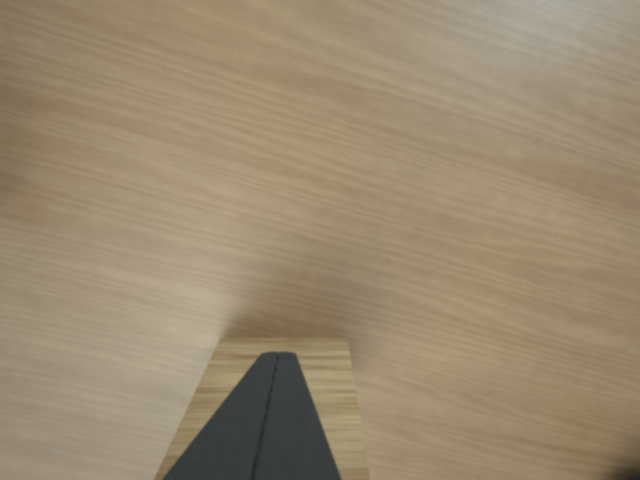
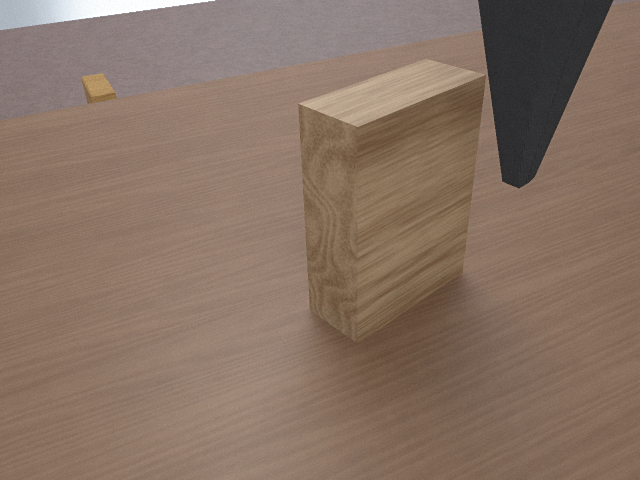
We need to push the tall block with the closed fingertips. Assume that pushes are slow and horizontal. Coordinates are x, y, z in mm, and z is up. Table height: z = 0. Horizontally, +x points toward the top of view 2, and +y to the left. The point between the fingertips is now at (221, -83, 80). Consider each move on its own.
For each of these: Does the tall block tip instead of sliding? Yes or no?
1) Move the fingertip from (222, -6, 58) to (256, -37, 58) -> No
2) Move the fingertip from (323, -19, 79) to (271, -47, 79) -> Yes
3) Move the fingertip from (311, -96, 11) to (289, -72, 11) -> No
